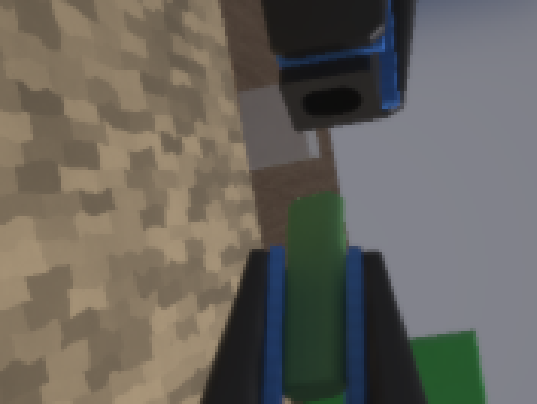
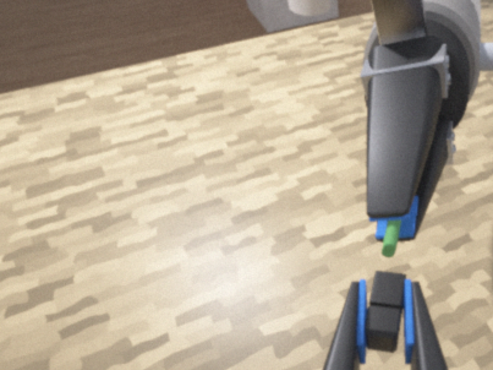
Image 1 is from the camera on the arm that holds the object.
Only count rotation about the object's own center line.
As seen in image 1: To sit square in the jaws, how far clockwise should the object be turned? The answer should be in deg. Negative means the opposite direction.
27
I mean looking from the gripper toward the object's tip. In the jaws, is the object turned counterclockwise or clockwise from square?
counterclockwise
